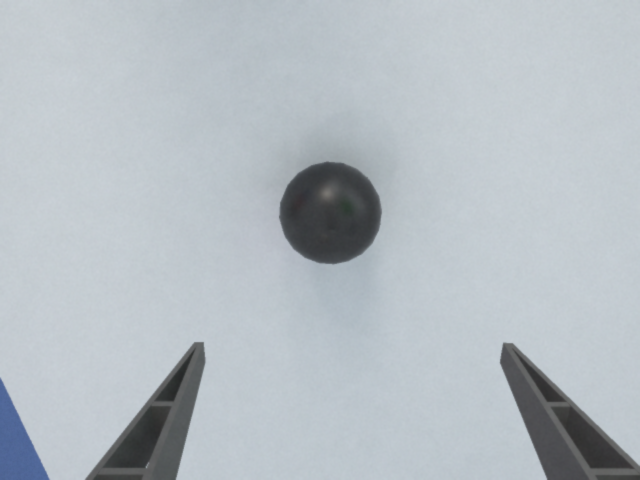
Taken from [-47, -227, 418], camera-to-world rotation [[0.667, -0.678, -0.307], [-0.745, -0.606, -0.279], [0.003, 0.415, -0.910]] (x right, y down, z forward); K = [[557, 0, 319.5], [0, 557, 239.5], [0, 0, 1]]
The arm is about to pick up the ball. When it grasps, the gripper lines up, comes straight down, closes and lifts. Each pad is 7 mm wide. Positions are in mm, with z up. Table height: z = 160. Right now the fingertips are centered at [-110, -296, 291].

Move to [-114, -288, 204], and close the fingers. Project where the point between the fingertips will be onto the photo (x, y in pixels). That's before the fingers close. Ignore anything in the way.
[320, 224]

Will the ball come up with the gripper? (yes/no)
no

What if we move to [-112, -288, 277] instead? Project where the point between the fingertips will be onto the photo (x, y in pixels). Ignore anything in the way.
[326, 316]

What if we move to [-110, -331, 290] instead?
[439, 414]

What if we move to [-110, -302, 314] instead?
[376, 422]

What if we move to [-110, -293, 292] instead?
[345, 347]

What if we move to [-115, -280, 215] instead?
[303, 223]

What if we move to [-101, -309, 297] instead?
[412, 373]

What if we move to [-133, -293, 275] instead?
[292, 361]
